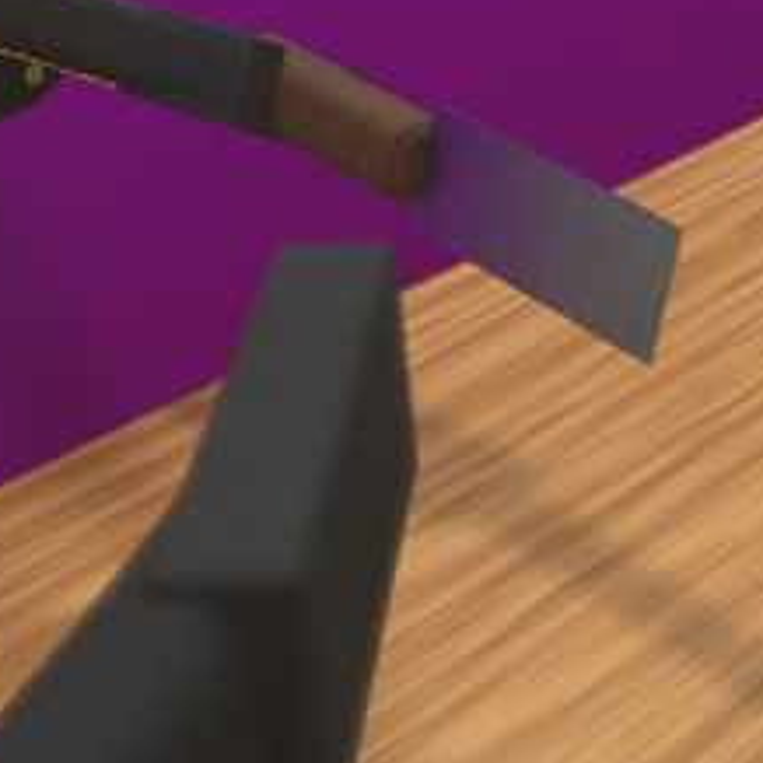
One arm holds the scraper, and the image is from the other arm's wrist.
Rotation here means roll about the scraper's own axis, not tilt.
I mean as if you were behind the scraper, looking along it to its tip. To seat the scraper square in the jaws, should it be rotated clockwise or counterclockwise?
counterclockwise
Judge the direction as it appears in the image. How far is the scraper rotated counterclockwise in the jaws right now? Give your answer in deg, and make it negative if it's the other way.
16
